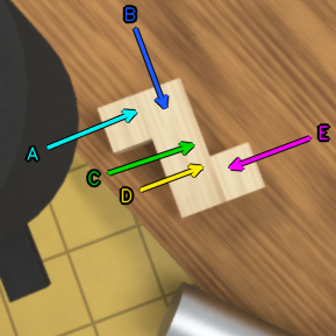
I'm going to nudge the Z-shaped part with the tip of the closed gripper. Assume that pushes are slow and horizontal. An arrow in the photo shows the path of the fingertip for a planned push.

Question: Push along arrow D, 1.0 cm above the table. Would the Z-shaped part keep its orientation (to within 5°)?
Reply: No

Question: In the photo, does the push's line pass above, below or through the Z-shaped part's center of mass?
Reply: Below it

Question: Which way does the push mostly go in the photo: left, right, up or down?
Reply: right

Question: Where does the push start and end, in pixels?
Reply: From [141, 189] to [200, 167]
